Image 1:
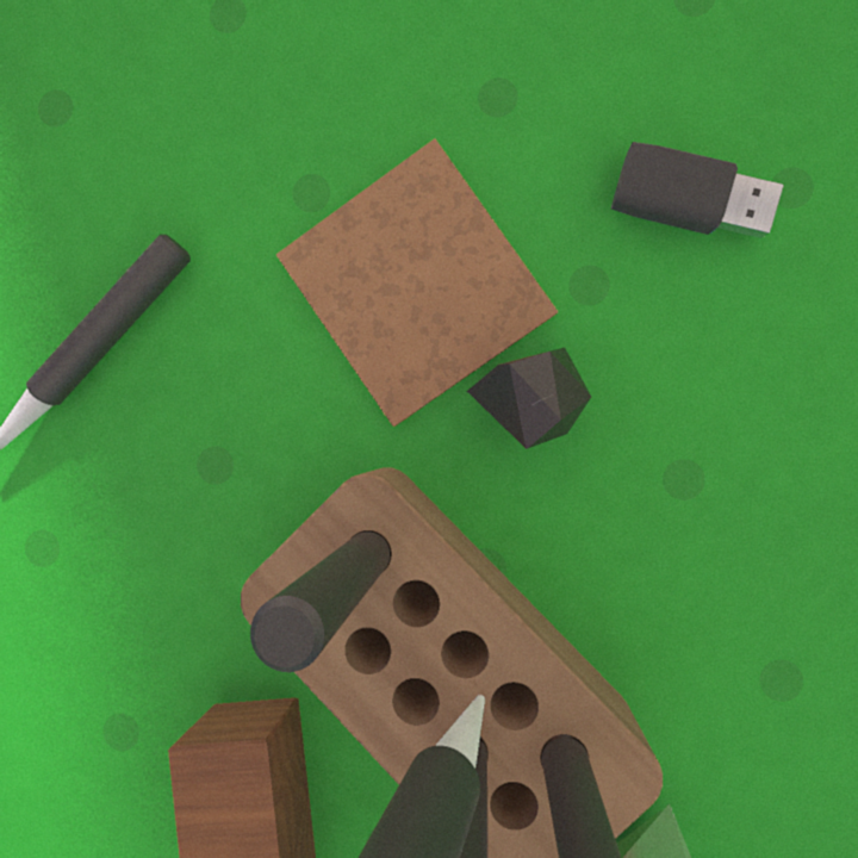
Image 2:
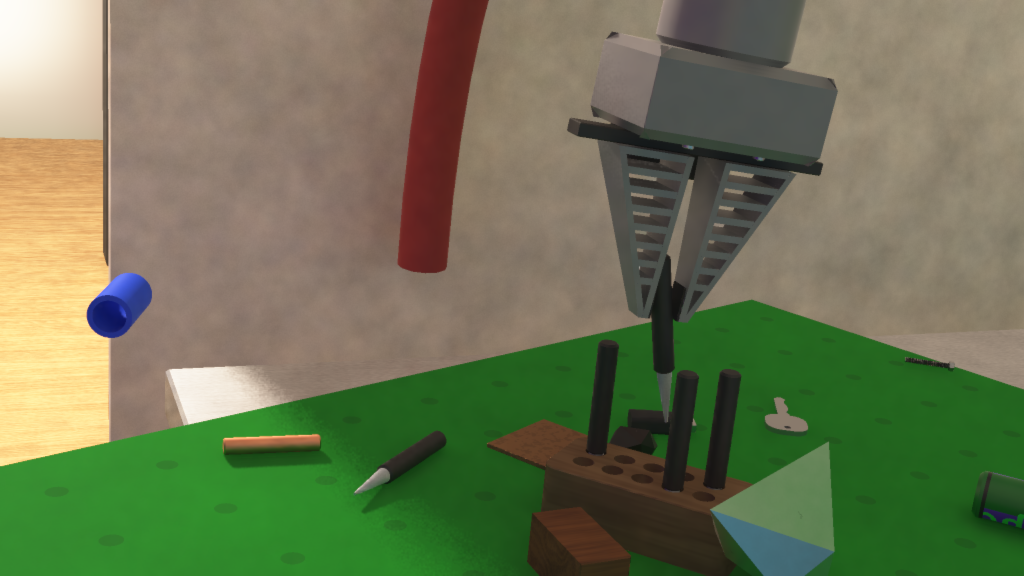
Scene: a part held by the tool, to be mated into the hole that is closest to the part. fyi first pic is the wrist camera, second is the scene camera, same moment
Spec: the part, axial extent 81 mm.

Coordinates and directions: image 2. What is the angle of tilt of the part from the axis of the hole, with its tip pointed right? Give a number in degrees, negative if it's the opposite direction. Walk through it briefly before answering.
Tip at (666, 421)
50 mm back along its center line: (662, 321)
If it were straight, that would be at (679, 319)
The difference has a component of 17.3 px left
At about 2.23 px/mm, that's 17.3 / 2.23 = 7.8 mm
Its tail end leans asin(7.8 / 50) = 9° that way, so its tip points right
Final answer: 9

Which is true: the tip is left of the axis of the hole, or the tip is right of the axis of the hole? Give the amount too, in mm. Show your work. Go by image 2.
Tip at (666, 421), hole at (653, 467)
Gap along the axis ≈ 23.1 mm
Pushed straight in, it lands at (660, 467)
Its miss has a component of 6.2 px right
Scale that way ≈ 2.15 px/mm
Offset = 6.2 / 2.15 = 2.9 mm
Final answer: 2.9 mm right

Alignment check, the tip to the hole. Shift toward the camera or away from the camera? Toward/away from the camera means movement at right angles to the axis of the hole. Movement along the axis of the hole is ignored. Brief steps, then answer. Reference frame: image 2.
Image 2: tip at (666, 421), hole at (653, 467)
Image 1: tip at (480, 699), hole at (465, 654)
Let g be the gap along the axis, d the offset away from image 2's camera, and s the offset to the right in image 2
s ≈ 2.9 mm
In image 2 it looks 22.0 mm out along the axis: 0.92 g + 0.4 d = 22.0
In image 1 it looks 7.0 mm out along the axis: 0.33 g - 0.87 d + 0.35 s = 7.0
Solving: g = 23.1 mm, d = 1.9 mm
Final answer: toward

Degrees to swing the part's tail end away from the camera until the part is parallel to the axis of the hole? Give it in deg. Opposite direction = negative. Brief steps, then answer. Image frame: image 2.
If it were straight, the part would be seen about 69° from end-on
It's seen about 64° from end-on
Its tail end leans 69 - 64 = 5° toward the camera, so its tip points away from the camera
Final answer: 5
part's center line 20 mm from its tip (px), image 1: (455, 756)
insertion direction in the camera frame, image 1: [0.09, 0.01, 1.00]
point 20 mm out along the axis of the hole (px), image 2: (659, 428)
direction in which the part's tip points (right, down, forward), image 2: [0.08, 0.94, 0.32]
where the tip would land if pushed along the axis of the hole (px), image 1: (481, 652)

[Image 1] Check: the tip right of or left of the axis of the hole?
right

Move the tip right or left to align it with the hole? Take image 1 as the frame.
left
